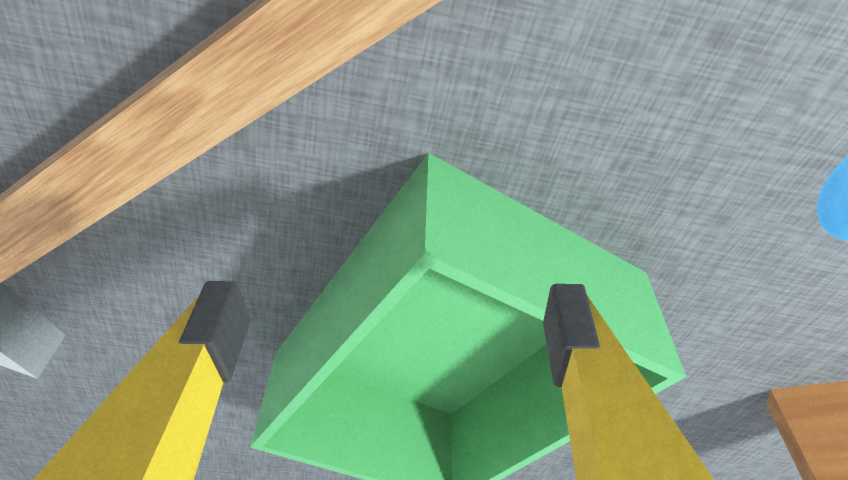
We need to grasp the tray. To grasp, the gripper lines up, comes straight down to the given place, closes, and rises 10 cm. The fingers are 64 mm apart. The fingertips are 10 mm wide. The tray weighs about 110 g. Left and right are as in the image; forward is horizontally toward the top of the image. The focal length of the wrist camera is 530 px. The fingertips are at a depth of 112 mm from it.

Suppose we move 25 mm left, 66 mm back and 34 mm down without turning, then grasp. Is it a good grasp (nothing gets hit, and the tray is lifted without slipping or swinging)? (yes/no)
yes

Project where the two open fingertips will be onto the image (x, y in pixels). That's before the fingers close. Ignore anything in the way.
[244, 350] and [428, 352]
